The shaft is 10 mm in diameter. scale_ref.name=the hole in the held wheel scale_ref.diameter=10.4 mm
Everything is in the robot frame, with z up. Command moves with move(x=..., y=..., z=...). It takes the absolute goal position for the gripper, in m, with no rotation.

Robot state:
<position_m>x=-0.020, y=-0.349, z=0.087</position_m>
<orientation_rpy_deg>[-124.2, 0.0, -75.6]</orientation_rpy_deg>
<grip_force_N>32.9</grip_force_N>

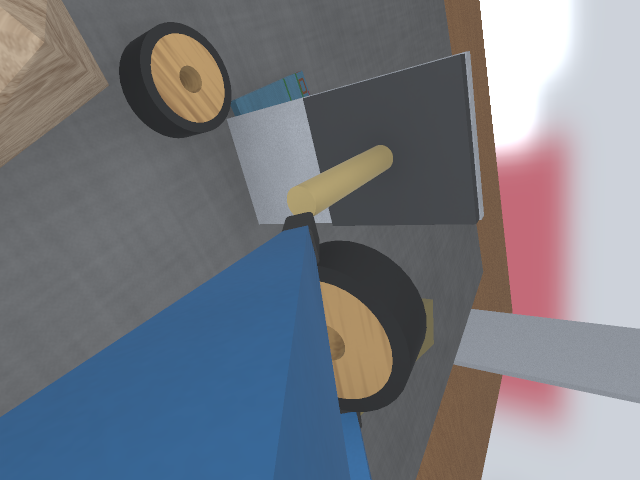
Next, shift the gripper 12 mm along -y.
move(x=-0.020, y=-0.361, z=0.087)
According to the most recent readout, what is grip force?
32.9 N
